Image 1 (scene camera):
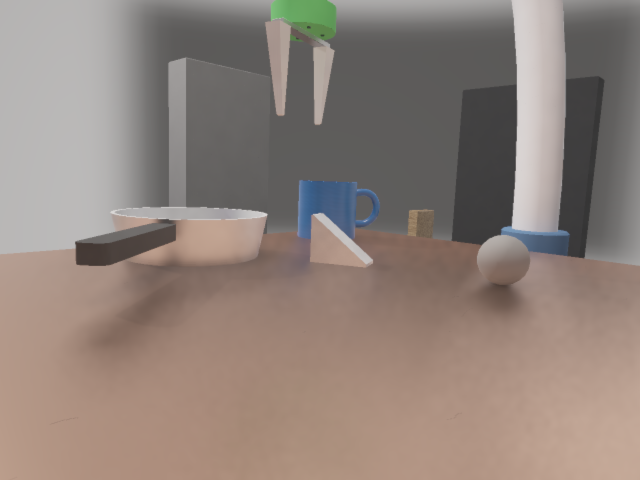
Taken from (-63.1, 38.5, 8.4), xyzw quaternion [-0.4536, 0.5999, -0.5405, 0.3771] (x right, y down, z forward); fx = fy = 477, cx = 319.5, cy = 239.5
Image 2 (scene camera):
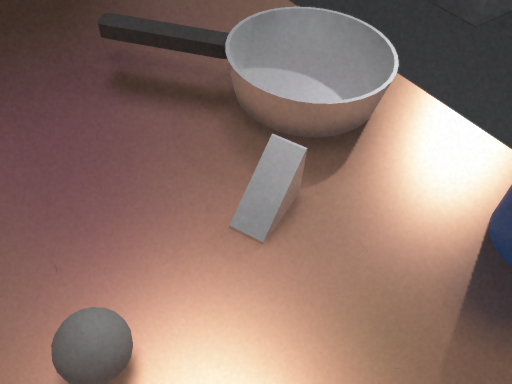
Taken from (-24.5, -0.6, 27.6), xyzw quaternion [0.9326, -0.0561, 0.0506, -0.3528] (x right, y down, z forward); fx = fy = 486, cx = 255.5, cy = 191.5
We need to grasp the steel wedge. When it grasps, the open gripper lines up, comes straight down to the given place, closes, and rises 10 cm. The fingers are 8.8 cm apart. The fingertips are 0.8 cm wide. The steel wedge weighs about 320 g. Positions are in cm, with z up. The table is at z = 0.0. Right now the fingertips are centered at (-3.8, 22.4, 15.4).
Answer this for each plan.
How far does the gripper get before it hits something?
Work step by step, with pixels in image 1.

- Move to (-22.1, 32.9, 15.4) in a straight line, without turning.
Path of the gripper's tip: (300, 120) to (236, 88)
Height above the table: 15.4 cm to 15.4 cm
Nothing is in the way.
Answer: All the way
